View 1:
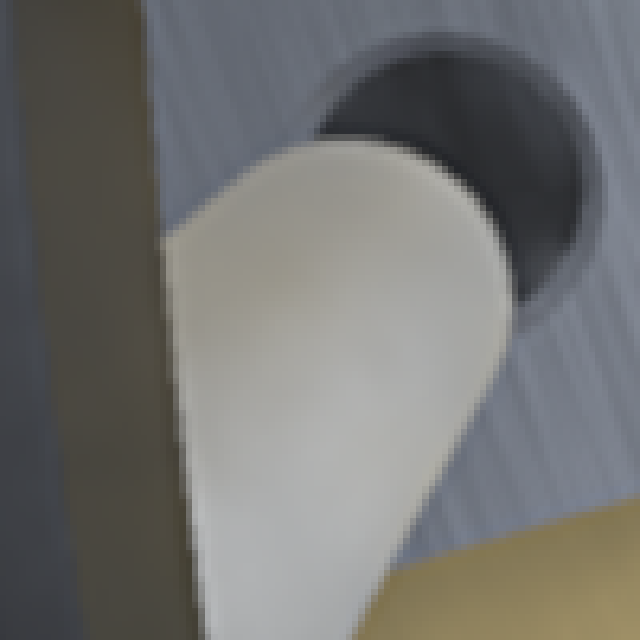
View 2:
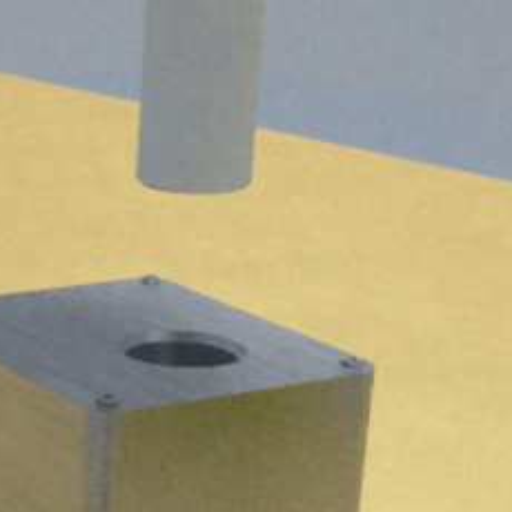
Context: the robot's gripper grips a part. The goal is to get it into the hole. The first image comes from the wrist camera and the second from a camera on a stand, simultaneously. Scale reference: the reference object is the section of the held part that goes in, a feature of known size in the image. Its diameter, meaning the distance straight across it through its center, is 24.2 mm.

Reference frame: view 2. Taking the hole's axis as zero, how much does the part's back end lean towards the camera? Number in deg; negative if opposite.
0
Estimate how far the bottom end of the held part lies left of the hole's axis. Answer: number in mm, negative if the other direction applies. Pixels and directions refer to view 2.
0
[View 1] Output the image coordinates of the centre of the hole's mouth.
(438,195)
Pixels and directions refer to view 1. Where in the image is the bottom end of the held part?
(348,300)
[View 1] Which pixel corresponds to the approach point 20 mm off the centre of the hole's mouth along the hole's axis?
(392,249)
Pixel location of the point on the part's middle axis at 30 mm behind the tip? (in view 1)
(244,426)
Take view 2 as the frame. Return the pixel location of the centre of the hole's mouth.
(181,348)
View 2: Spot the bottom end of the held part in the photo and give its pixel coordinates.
(192,183)
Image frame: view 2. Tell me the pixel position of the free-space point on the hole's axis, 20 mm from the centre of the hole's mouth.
(187,258)
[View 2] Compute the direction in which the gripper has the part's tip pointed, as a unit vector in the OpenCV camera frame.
[-0.02, 0.93, 0.38]
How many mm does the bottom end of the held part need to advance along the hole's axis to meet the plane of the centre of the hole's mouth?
36 mm
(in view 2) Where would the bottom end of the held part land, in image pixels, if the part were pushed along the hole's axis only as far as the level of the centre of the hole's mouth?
(181,348)
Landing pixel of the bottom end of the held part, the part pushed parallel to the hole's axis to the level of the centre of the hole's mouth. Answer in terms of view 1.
(438,195)
